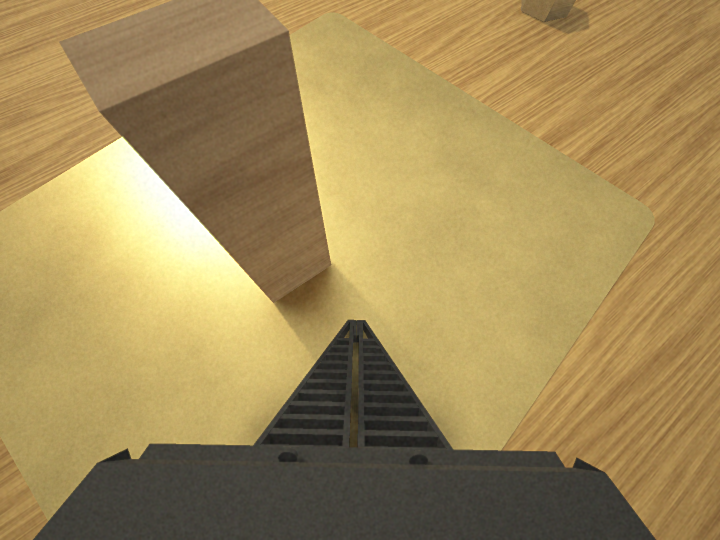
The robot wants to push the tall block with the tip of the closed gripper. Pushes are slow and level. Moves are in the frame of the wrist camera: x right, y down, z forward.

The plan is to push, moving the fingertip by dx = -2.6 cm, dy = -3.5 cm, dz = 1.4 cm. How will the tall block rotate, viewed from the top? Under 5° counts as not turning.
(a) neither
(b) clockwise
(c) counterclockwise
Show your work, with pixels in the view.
The push goes from (356, 323) to (310, 255).
In the view, it goes mostly up.
The center of mass is at (262, 208). Projected to the push's height, it's at (290, 264).
The push's line passes right of the center of mass.
Pushing up, right of the center of mass, turns it counterclockwise.
Answer: c
